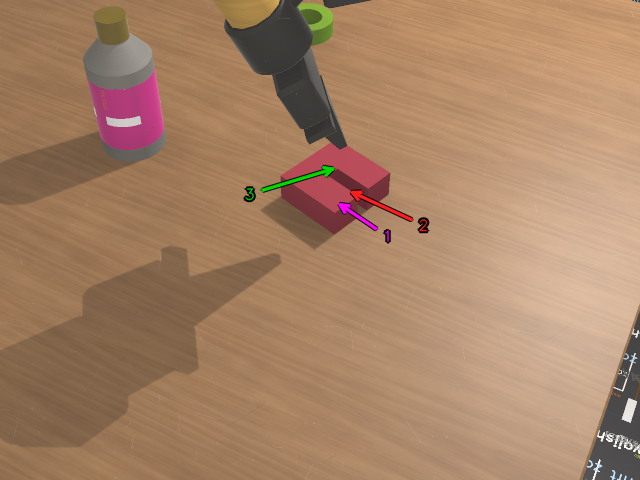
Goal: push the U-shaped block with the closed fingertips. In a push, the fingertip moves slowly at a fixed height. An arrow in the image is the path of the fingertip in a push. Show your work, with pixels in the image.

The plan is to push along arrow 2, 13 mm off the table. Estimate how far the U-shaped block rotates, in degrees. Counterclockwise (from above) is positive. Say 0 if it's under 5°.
Center of mass: [334, 184]
Path: [411, 219] to [352, 192]
Looking along the push, its line passes 1 mm right of the center of mass.
That leaves almost no lever to turn it.
Answer: 0
